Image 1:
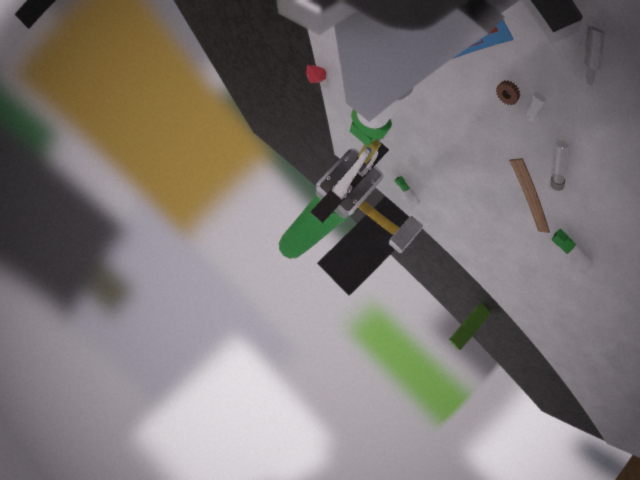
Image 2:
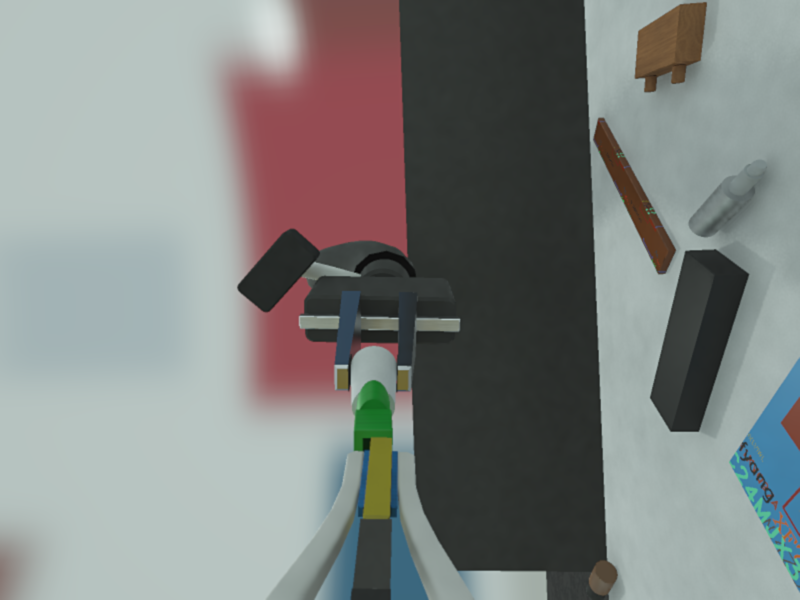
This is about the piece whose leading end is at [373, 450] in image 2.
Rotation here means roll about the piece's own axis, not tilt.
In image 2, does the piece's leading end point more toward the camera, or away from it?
Toward
